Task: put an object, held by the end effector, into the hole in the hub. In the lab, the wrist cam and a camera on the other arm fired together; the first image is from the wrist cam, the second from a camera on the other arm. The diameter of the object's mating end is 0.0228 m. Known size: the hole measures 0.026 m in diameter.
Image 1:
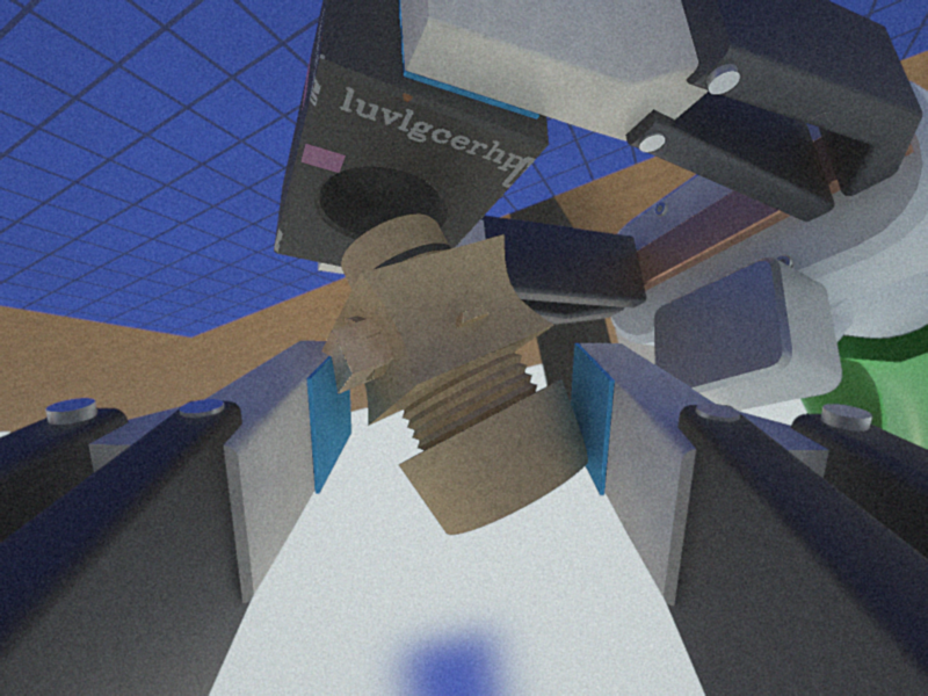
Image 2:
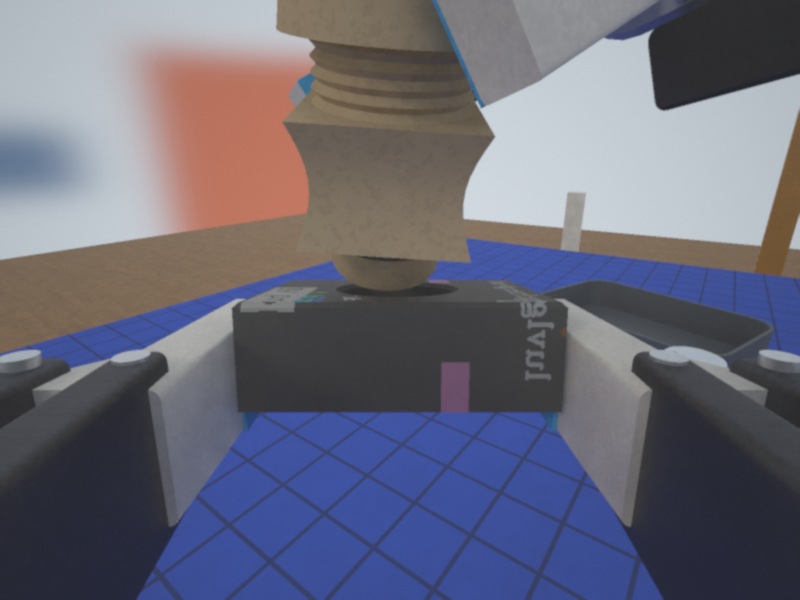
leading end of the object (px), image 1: x=388, y=244
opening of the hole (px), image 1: x=382, y=210
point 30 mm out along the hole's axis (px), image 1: x=375, y=343
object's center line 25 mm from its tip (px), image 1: x=441, y=346
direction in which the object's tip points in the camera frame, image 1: [-0.46, -0.88, 0.14]
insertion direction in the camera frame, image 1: [-0.01, -0.95, 0.32]
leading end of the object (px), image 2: x=384, y=262
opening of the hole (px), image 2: x=397, y=288
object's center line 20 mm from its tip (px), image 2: x=389, y=173
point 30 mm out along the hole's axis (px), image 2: x=396, y=151
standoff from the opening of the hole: 6 mm
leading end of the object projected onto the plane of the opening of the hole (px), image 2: x=385, y=289
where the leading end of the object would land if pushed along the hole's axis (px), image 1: x=390, y=220

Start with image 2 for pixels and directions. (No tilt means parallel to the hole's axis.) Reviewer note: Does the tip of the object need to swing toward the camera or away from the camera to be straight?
The tip needs to swing 28° toward the camera.

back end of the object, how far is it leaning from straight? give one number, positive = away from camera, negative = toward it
-28°

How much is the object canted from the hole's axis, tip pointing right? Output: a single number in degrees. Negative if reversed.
-3

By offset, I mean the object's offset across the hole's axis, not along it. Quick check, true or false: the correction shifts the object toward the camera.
False

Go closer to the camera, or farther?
Farther.

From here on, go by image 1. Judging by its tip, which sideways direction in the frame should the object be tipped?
Right

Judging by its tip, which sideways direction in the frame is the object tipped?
Left
